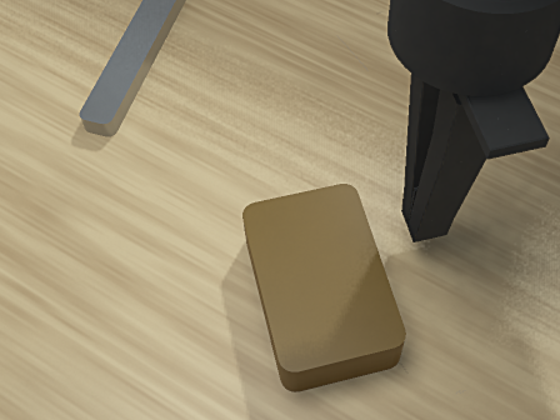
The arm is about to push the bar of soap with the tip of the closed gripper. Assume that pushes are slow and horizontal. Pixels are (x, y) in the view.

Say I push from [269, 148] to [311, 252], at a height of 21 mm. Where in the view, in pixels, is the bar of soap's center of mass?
[320, 284]

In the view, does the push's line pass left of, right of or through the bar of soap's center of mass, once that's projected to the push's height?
Through it

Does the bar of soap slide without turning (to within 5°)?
Yes.
